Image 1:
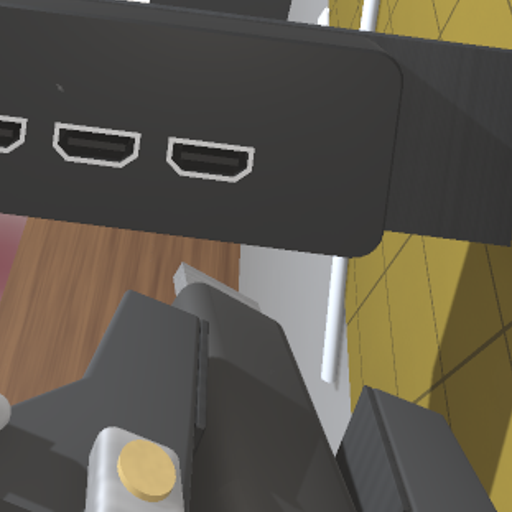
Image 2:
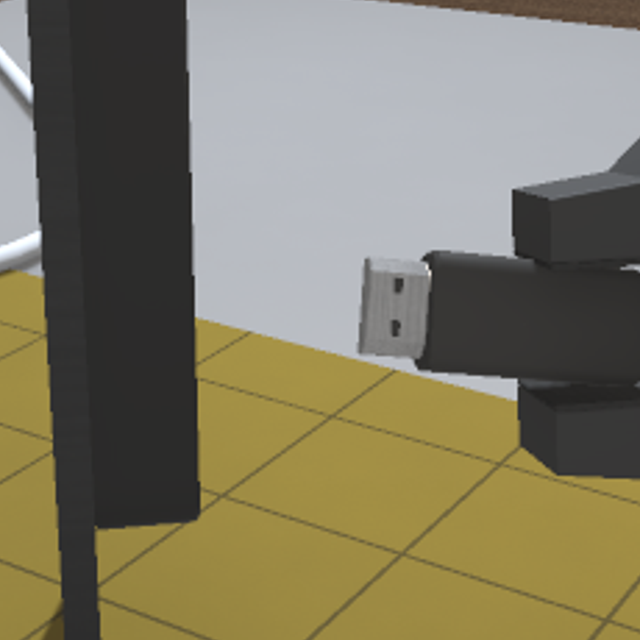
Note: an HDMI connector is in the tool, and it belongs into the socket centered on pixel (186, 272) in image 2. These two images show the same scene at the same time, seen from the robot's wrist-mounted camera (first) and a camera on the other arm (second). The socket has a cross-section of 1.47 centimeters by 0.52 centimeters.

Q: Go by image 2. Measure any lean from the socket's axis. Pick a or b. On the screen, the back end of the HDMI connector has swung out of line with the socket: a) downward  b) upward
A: a

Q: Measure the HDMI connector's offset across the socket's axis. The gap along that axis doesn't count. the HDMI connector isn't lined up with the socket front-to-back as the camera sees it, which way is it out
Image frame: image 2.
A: forward, toward the camera

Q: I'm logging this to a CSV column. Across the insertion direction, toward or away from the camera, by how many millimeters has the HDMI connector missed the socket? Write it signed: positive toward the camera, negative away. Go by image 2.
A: 9

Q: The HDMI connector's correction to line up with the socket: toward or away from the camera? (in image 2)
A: Away

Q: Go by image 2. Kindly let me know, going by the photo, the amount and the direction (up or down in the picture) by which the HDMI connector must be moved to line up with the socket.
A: Up, 6 mm

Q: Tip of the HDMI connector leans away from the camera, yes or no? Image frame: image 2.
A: No
